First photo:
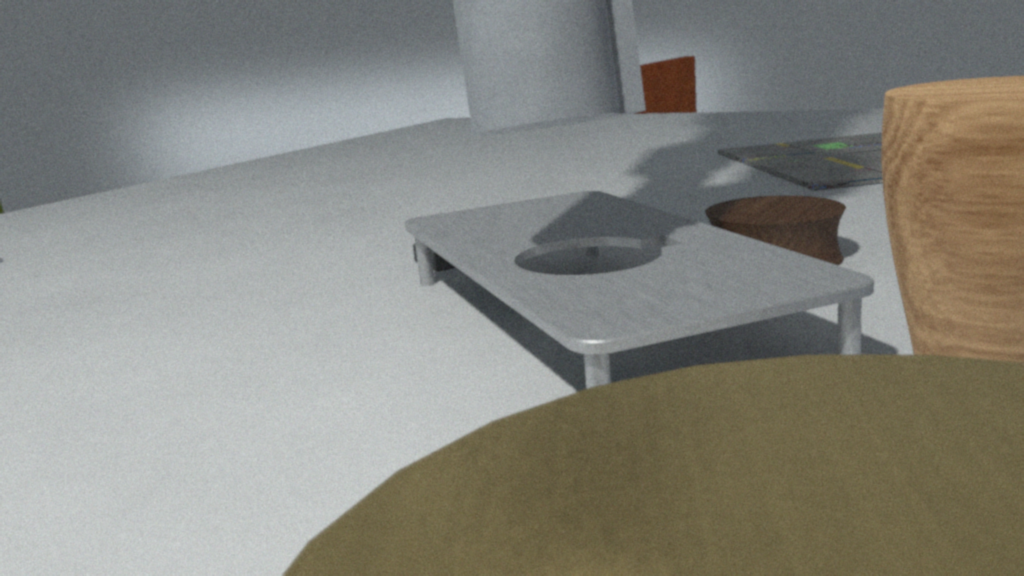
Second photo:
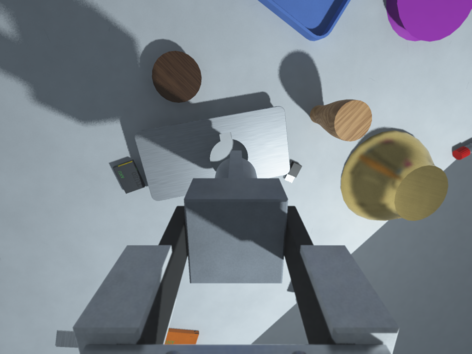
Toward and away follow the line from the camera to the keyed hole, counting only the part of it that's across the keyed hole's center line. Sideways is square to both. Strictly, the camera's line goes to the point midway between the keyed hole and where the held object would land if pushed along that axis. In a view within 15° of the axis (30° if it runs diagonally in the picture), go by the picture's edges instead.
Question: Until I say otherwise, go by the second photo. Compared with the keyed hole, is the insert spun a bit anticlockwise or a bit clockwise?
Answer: clockwise
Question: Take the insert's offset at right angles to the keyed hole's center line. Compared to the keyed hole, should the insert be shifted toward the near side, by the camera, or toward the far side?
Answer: Toward the near side, 8 mm.
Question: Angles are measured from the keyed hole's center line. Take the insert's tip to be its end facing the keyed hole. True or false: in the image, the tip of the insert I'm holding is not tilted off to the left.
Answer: True
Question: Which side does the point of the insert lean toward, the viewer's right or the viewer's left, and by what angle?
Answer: The viewer's right, 9°
